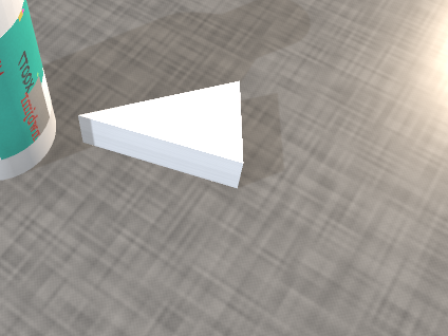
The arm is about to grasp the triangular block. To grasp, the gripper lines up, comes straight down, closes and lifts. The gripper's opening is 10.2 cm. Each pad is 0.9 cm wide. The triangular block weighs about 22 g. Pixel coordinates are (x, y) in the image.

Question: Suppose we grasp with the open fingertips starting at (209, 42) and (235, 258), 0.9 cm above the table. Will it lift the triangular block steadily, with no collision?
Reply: Yes
